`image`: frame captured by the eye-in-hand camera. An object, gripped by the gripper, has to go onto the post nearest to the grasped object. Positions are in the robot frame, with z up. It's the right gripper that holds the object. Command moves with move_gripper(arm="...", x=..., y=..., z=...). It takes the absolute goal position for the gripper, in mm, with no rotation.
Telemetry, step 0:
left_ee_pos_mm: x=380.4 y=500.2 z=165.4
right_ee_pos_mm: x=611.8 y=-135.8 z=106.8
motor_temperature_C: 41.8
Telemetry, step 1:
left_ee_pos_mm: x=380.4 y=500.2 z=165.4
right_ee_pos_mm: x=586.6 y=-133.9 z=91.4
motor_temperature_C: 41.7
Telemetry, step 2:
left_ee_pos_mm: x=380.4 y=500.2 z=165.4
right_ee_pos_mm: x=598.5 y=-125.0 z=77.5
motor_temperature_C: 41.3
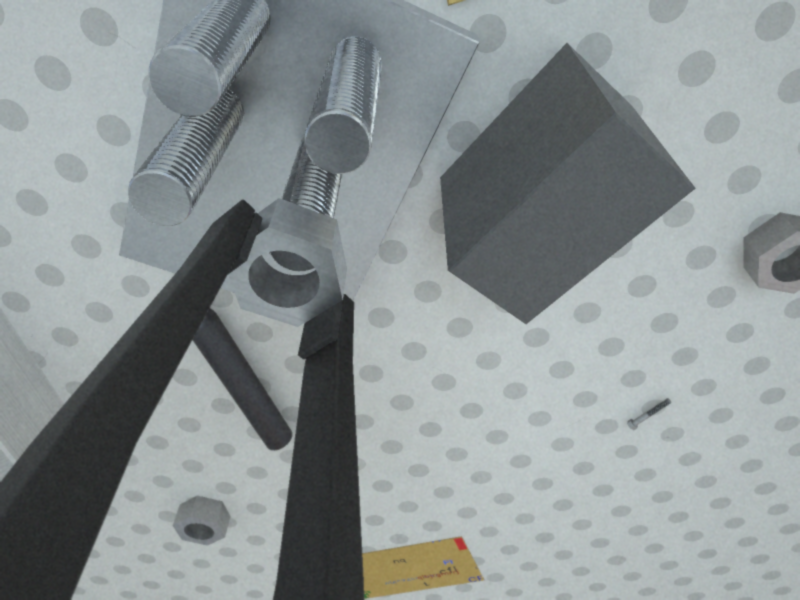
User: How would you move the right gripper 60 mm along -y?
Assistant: move_gripper(arm="right", x=598.5, y=-185.0, z=77.5)
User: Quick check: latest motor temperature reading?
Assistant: 41.3 C
